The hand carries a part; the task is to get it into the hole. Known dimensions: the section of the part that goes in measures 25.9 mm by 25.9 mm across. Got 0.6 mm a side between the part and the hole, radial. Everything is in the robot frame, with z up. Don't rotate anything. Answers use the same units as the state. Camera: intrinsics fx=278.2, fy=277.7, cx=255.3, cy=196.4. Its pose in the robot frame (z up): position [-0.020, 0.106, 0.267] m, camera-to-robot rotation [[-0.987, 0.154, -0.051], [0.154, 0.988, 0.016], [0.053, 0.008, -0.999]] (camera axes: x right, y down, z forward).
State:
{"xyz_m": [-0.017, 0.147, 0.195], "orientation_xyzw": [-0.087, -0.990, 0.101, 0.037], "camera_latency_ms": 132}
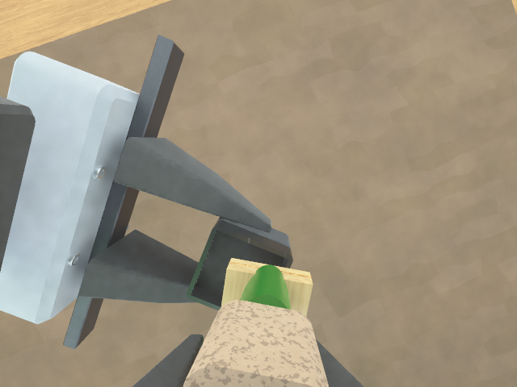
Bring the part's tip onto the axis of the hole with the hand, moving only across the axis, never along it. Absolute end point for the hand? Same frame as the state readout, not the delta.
[-0.009, 0.141, 0.195]
